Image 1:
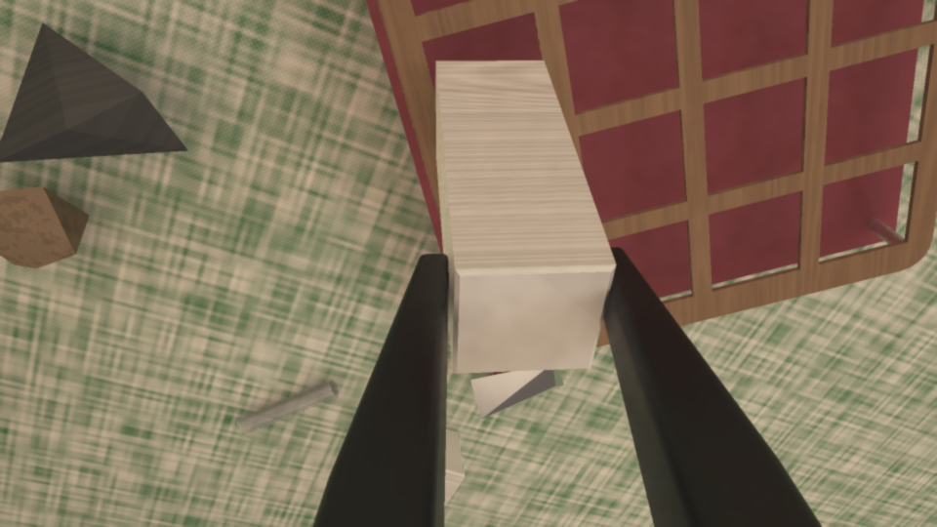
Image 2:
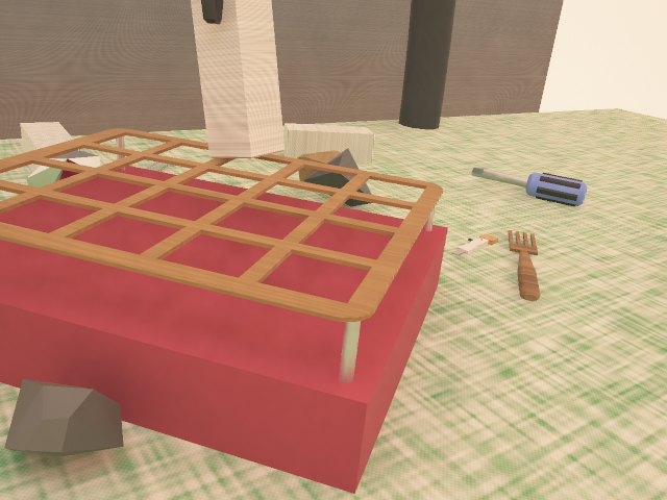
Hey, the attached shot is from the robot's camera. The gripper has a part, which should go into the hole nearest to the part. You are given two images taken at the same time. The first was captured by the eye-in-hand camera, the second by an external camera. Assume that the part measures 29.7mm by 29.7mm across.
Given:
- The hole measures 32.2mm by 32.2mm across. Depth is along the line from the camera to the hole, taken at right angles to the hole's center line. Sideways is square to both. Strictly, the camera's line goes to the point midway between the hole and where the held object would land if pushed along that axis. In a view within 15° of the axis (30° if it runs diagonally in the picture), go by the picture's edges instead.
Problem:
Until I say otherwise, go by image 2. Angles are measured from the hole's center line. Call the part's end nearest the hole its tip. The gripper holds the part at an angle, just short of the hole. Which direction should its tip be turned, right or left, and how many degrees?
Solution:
Left, 8 degrees
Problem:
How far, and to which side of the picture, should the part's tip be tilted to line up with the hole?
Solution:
8° to the left
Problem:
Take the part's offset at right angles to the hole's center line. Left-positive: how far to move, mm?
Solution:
-4.2 mm
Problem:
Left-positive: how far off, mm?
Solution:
4.2 mm
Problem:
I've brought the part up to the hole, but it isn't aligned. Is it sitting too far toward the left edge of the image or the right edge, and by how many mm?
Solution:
The left edge, 4.2 mm
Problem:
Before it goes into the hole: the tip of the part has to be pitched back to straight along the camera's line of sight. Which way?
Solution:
Away from the lens
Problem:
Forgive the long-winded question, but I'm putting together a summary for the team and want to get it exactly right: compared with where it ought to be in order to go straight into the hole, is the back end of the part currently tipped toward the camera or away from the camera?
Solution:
Away
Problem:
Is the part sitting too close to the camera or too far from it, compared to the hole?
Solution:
Too far
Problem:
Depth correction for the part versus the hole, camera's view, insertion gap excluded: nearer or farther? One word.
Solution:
nearer
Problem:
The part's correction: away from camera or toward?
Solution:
Toward the camera.
